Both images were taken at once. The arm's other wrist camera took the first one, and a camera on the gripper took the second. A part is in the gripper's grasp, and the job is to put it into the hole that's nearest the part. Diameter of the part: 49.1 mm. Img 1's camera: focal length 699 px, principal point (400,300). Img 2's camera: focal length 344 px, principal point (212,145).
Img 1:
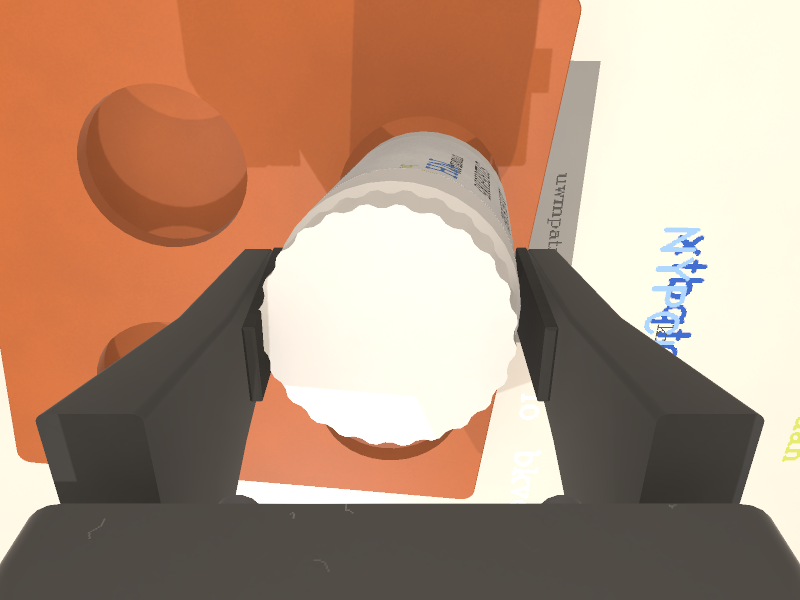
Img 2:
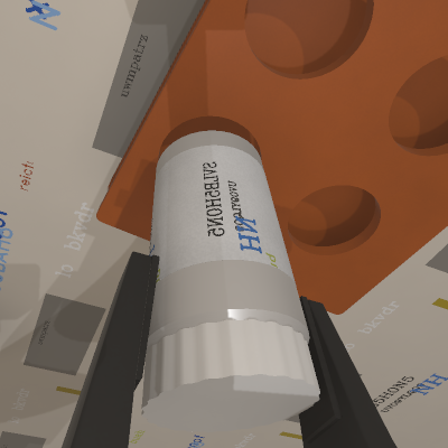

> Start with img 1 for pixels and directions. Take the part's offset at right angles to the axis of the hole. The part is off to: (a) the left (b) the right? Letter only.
b
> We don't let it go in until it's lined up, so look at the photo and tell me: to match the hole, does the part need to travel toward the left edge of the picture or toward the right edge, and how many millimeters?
Toward the left edge, 0.9 mm
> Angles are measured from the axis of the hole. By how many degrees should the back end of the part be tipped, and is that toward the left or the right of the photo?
5.9°, toward the right.
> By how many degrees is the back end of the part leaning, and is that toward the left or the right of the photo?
5.9°, toward the left.
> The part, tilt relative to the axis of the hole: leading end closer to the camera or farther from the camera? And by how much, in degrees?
farther, 7.8°
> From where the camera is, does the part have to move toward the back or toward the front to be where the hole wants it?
front
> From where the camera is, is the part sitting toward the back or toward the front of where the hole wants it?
back
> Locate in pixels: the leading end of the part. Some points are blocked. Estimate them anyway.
(424,214)
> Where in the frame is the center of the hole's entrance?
(420,198)
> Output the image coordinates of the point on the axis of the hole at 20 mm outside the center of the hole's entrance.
(422,222)
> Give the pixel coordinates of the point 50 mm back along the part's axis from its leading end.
(408,263)
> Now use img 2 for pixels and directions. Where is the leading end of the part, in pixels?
(209,170)
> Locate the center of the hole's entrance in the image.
(210,163)
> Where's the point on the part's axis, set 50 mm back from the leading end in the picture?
(218,265)
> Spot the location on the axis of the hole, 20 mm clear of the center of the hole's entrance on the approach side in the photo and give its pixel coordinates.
(210,187)
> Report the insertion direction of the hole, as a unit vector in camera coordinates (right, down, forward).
[-0.01, -0.49, 0.87]
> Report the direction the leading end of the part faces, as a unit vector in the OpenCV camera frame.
[-0.07, -0.62, 0.78]
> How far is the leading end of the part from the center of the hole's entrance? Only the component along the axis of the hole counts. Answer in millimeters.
9.3 mm
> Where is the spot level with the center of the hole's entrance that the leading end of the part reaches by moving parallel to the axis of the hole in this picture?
(209,159)
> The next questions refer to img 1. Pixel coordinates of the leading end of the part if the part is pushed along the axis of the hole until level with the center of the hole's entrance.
(423,203)
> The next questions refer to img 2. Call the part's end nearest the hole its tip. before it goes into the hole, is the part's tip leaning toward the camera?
yes
